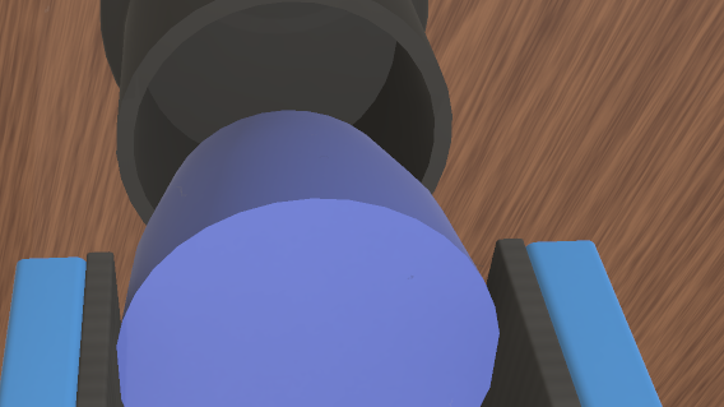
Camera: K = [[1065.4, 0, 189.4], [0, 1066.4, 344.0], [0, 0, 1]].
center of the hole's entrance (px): [283, 147]
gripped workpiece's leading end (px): [283, 222]
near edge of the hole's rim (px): [262, 4]
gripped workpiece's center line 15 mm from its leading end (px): [295, 297]
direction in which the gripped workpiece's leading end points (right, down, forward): [-0.01, -0.60, 0.80]
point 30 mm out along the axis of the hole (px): [309, 311]
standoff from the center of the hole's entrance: 5.9 mm
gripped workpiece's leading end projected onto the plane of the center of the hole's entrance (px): [279, 194]
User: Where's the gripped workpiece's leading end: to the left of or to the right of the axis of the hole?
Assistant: left
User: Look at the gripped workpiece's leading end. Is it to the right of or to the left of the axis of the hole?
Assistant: left
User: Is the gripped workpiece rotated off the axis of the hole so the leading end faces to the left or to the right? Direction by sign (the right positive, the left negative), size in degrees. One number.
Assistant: -1
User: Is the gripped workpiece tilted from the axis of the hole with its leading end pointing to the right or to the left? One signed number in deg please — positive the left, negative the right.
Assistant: 1
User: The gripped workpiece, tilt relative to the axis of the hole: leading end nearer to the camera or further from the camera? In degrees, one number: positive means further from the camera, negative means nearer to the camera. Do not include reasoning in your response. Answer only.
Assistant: 3
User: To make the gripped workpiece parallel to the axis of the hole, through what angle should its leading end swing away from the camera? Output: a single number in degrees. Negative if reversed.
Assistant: -3
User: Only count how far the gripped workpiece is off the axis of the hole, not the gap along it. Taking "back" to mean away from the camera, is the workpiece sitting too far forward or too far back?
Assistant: too far back
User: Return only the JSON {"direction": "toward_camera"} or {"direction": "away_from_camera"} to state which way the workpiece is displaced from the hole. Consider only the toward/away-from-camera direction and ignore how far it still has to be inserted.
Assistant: {"direction": "away_from_camera"}
